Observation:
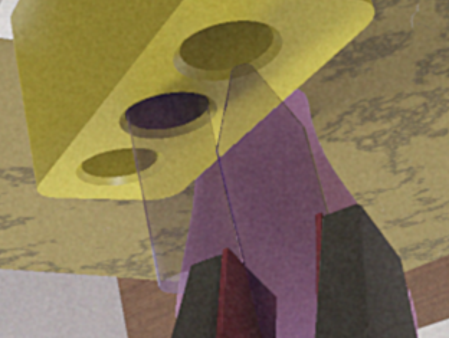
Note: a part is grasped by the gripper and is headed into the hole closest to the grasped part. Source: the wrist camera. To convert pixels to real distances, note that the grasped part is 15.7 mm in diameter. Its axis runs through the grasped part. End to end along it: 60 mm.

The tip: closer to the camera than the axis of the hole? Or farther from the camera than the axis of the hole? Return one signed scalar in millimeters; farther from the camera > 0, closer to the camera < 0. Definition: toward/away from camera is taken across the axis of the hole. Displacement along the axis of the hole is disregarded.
+3.3

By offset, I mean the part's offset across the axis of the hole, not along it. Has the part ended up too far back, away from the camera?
Yes
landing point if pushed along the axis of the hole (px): (239, 59)
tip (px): (242, 69)

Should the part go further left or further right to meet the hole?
left
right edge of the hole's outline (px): (274, 41)
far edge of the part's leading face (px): (243, 75)
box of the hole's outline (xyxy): [181, 25, 274, 77]
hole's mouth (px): (228, 52)
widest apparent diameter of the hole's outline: 96 px
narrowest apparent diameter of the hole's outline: 49 px

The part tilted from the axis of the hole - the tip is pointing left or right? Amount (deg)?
left, 2°

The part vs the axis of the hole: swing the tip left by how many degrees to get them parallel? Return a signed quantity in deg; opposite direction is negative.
-2
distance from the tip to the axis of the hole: 3.7 mm
